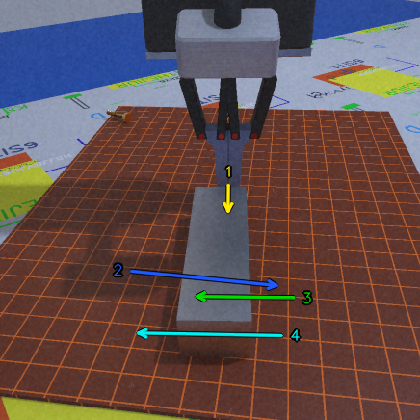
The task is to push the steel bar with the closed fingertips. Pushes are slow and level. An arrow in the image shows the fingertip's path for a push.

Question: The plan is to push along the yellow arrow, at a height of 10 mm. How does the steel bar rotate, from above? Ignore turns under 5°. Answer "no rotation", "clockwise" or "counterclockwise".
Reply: no rotation
